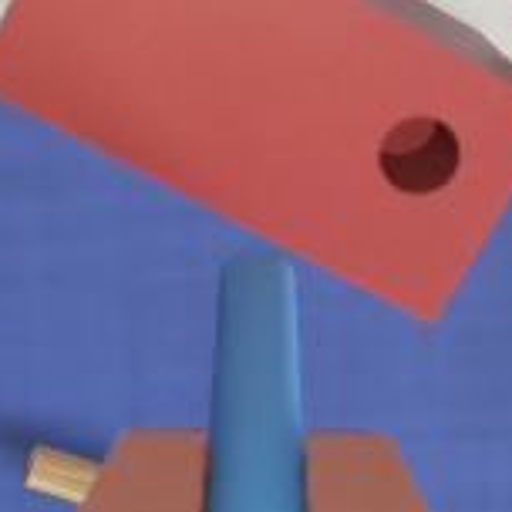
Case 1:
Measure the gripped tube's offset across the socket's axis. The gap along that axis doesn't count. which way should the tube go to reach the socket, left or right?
right
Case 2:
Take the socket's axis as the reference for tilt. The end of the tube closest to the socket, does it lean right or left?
It leans right.
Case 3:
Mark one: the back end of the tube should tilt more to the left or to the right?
right
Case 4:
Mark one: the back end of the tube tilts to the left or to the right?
left
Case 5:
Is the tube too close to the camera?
No.
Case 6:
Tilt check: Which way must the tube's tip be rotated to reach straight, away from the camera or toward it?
The tip must be rotated 3° away from the camera.
